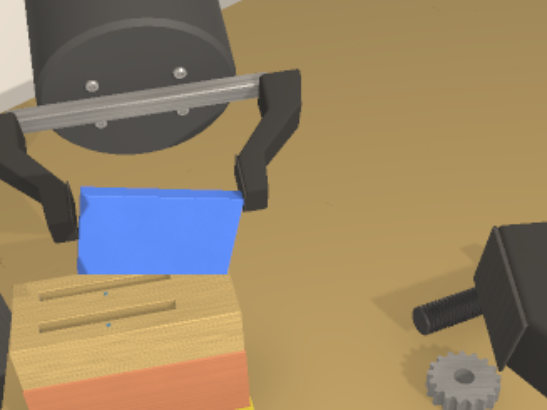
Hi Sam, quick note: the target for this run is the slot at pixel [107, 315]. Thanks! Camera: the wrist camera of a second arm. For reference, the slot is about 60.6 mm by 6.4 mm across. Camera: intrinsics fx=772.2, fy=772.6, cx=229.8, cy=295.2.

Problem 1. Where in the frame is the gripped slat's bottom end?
[153, 270]
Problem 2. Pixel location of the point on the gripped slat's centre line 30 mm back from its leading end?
[161, 212]
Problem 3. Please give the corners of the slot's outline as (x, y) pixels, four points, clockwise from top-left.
[39, 323], [174, 299], [176, 308], [38, 332]
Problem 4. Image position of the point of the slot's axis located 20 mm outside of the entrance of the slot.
[99, 281]
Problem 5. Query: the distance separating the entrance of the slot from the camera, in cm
34.6 cm
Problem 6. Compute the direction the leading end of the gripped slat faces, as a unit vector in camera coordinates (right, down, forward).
[-0.17, 0.70, 0.70]
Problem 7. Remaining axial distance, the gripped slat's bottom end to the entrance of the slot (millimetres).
34.6 mm
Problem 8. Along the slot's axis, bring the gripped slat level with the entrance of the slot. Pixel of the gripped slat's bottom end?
[164, 332]
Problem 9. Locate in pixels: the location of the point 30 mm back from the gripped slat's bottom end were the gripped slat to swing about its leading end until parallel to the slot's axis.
[142, 208]
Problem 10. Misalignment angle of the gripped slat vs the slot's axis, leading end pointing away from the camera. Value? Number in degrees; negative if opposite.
+7
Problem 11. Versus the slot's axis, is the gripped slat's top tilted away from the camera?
no
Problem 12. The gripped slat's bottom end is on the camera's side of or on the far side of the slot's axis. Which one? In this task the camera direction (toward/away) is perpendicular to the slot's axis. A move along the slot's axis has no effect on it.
camera's side
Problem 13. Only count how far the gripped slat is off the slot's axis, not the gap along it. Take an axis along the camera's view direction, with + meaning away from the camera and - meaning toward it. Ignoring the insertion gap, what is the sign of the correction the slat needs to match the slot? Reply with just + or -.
+
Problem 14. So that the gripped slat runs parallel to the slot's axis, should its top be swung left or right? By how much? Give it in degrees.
left, 13°
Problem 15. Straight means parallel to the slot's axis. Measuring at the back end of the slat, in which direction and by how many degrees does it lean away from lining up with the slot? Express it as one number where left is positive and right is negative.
-13°
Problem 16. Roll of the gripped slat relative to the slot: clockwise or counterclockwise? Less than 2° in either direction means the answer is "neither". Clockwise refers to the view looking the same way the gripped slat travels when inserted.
neither
